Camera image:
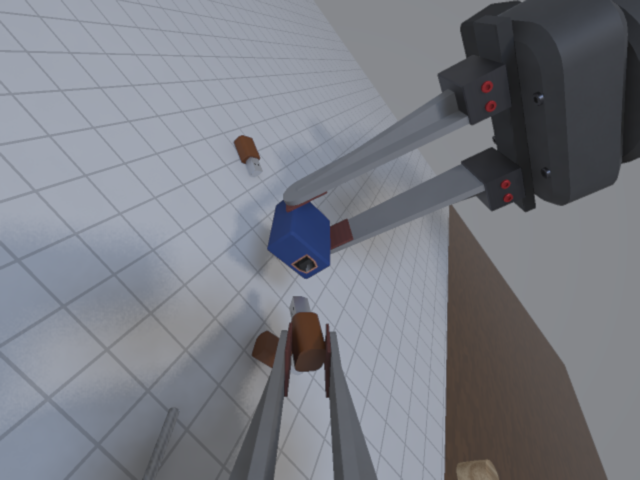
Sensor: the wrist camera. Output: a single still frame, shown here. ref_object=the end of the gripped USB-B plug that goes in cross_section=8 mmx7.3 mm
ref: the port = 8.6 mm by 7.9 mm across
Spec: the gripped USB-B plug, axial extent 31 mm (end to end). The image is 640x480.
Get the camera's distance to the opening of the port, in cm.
15.8 cm
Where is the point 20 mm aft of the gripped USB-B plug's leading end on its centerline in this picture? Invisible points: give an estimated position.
x=306, y=337
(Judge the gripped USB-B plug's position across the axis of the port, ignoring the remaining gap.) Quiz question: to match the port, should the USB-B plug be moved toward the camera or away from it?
Toward it
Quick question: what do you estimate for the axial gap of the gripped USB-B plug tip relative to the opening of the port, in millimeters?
12.0
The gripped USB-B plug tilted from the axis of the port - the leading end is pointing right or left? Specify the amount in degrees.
13° left
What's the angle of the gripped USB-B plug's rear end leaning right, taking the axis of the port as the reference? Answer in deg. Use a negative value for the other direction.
13
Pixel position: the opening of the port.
x=305, y=264
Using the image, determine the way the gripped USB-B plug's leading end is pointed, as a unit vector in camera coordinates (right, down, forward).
[-0.21, -0.60, 0.78]
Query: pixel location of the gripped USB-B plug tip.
x=298, y=301
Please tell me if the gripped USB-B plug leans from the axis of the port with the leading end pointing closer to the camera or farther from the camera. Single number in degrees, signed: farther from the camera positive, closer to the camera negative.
4
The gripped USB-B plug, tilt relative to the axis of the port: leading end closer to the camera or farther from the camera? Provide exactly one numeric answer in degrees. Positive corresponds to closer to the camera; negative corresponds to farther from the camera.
-4
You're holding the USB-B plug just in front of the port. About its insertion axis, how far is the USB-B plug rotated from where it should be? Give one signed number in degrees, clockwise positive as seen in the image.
-34°
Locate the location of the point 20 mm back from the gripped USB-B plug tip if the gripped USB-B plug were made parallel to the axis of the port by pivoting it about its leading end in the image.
x=295, y=340
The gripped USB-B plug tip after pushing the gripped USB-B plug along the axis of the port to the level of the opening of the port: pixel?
x=300, y=282
